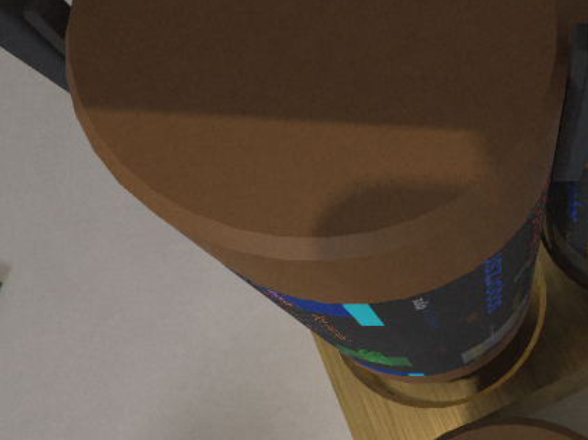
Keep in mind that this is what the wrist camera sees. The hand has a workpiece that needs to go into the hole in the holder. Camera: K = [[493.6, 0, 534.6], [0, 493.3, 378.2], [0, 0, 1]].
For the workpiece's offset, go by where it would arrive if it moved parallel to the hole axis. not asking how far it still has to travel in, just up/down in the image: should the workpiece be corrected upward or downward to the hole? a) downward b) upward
a

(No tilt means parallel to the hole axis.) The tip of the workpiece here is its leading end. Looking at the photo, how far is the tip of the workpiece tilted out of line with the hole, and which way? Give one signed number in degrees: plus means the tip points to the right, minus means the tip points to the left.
-8°

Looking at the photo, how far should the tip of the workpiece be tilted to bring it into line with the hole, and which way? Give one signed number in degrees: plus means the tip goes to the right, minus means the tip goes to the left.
8°

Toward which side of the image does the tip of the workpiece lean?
Left
